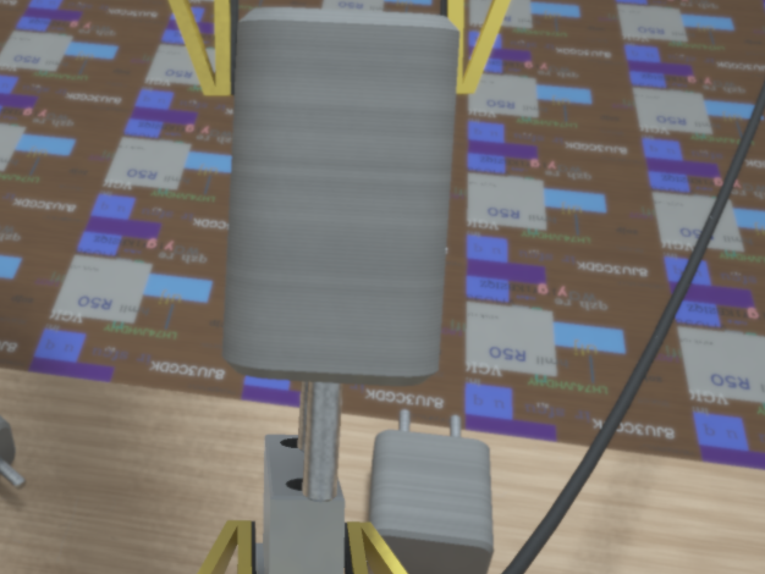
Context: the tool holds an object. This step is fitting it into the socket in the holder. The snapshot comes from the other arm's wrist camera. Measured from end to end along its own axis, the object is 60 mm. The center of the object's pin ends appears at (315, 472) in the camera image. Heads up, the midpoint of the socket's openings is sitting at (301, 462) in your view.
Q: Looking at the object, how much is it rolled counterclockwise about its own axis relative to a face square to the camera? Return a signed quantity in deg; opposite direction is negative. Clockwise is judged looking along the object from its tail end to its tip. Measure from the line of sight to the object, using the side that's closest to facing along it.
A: +4
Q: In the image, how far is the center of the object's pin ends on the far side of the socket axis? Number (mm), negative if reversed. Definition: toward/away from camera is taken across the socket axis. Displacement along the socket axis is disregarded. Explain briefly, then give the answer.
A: Tip at (315, 472), socket at (301, 462)
Gap along the axis ≈ 1.7 mm
Pushed straight in, it lands at (315, 485)
Its miss has a component of 22.0 px toward the camera
Scale that way ≈ 2.31 px/mm
Offset = 22.0 / 2.31 = 9.5 mm
=> -9.5
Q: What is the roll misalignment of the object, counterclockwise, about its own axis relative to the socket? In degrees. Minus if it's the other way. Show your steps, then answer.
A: Across its tip, its midline runs from (300, 471) to (330, 473)
Matched to the socket, that would run from (300, 472) to (330, 473)
So it's rolled about 1° clockwise
=> -1
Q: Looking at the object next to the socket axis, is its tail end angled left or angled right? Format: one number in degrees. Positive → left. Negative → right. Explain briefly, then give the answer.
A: Tip at (315, 472)
50 mm back along its center line: (335, 105)
If it were straight, that would be at (322, 104)
The difference has a component of 13.5 px right
At about 7.57 px/mm, that's 13.5 / 7.57 = 1.8 mm
Its tail end leans asin(1.8 / 50) = 2° that way, so its tip points left
=> -2
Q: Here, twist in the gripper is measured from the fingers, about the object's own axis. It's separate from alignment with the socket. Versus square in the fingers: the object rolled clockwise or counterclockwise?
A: Counterclockwise
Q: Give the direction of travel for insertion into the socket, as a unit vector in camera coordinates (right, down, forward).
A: [-0.01, 1.00, 0.07]
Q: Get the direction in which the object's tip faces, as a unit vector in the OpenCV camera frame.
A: [-0.05, 1.00, 0.08]
